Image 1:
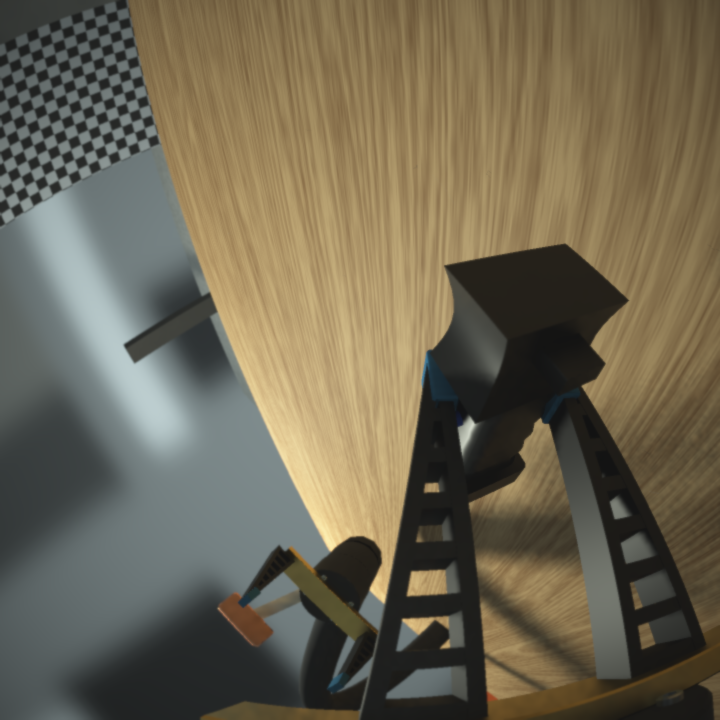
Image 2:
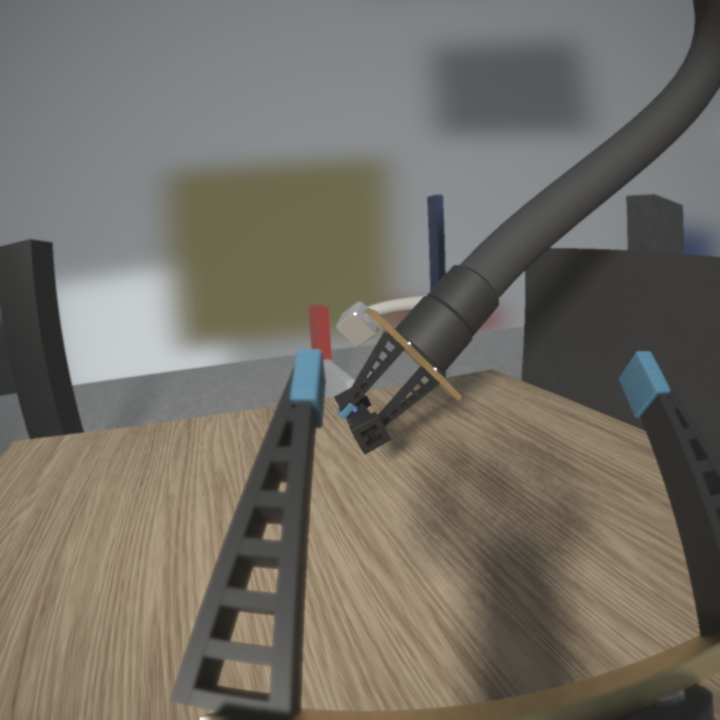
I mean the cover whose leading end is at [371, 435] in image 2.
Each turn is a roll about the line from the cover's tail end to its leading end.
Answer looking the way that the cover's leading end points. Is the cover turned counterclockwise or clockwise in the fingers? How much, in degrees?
21° counterclockwise
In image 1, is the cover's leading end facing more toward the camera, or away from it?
Away
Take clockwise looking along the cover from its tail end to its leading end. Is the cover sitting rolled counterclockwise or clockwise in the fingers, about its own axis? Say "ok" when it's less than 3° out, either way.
Counterclockwise
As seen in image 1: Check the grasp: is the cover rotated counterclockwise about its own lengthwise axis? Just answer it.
Yes
